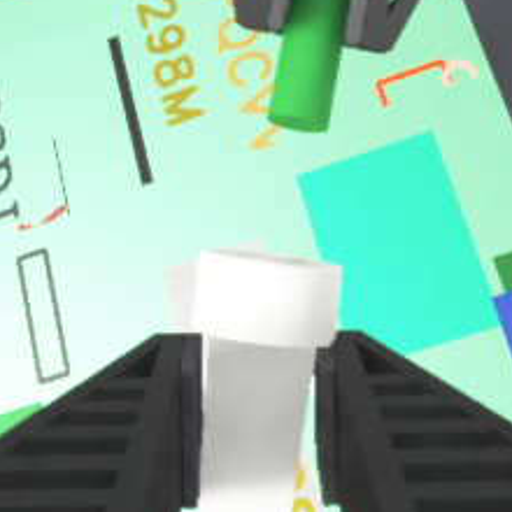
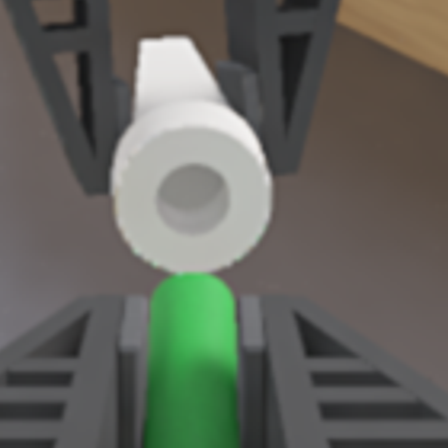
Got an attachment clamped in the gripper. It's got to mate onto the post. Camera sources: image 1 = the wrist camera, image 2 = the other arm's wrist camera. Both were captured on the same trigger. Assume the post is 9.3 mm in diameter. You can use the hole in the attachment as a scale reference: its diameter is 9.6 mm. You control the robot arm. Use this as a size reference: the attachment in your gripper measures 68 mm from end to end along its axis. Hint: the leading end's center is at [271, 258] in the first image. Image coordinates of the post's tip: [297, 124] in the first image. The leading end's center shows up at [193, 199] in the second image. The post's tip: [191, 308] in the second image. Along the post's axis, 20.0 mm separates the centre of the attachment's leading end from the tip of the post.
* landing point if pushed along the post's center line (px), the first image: [296, 120]
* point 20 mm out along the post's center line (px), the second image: [191, 212]

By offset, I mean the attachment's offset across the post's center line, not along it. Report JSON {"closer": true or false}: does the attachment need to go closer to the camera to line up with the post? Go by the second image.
{"closer": false}
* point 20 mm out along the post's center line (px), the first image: [272, 259]
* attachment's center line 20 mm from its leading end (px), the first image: [254, 407]

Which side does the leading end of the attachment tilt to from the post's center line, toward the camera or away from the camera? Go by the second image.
toward

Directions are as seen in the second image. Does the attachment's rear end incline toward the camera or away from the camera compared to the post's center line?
away
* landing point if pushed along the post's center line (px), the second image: [193, 293]
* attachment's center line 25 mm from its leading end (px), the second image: [180, 136]

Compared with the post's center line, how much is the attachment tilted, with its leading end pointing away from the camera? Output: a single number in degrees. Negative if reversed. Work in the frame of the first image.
-9
